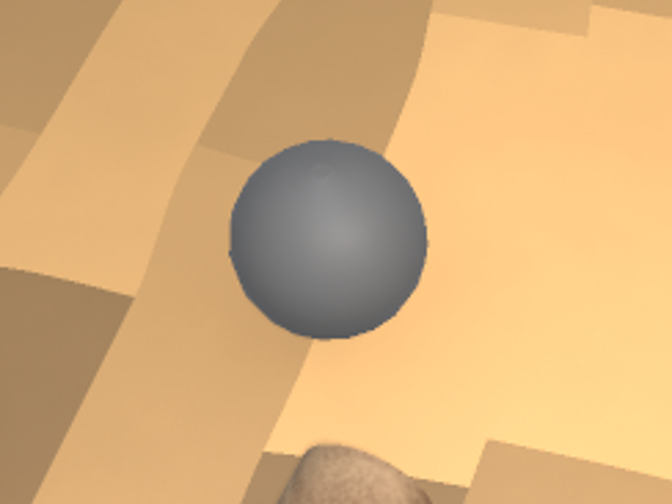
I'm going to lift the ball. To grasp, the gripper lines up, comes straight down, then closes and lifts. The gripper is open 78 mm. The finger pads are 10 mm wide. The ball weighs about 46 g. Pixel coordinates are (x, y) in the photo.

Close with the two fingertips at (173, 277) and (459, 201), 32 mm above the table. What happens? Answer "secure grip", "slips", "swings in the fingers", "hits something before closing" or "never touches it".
secure grip
